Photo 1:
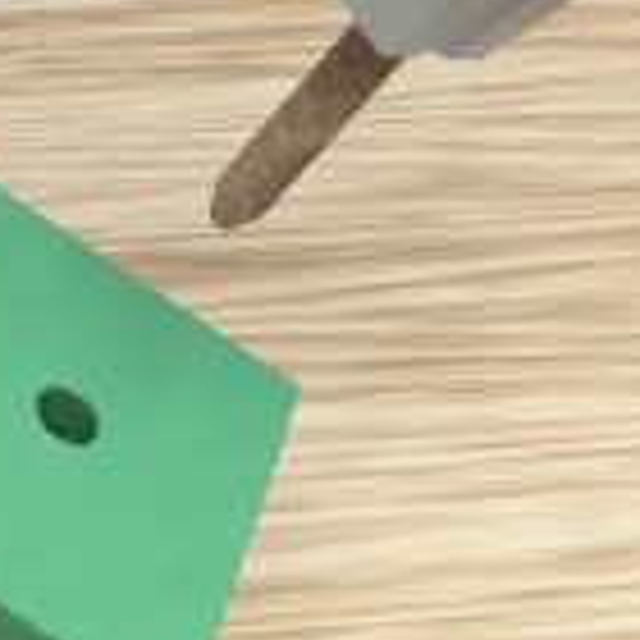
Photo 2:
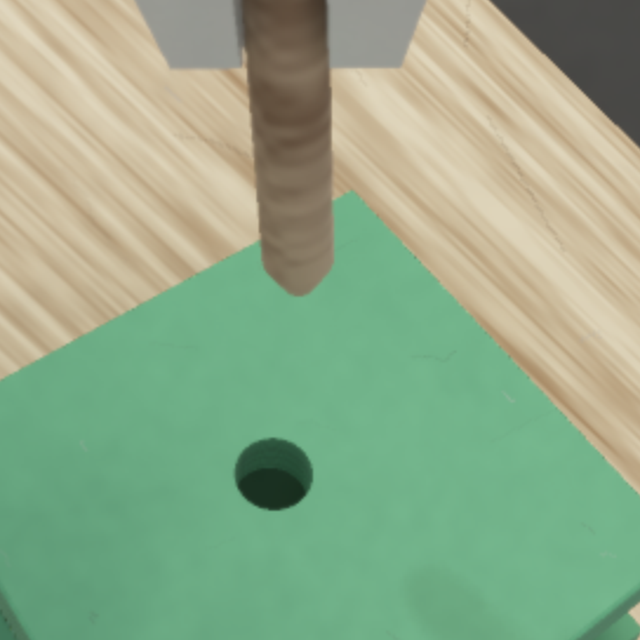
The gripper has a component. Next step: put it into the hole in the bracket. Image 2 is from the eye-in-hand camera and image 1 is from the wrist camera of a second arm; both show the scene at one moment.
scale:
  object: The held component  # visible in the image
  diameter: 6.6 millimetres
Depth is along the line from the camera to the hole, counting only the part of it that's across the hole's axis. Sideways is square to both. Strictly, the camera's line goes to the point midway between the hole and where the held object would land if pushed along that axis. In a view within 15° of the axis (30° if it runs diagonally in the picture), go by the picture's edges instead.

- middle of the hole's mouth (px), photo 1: (67, 415)
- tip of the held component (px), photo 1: (220, 219)
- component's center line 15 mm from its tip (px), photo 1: (300, 129)
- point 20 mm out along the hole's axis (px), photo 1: (149, 315)
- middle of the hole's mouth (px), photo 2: (273, 473)
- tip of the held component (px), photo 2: (299, 282)
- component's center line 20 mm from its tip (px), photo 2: (292, 140)
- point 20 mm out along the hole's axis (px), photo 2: (285, 374)
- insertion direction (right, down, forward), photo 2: [-0.08, 0.71, 0.70]
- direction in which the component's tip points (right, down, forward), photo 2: [0.02, 0.70, 0.71]
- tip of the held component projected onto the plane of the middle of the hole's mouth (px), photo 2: (274, 479)
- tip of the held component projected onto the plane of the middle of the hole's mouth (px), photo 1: (64, 411)

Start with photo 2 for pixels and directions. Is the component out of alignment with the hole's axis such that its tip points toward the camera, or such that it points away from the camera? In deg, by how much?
away, 1°

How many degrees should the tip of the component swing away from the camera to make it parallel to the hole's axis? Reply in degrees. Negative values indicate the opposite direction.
-1

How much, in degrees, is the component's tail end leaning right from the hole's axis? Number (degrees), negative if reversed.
-6

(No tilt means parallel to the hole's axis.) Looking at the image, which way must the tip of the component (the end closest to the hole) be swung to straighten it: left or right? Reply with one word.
left
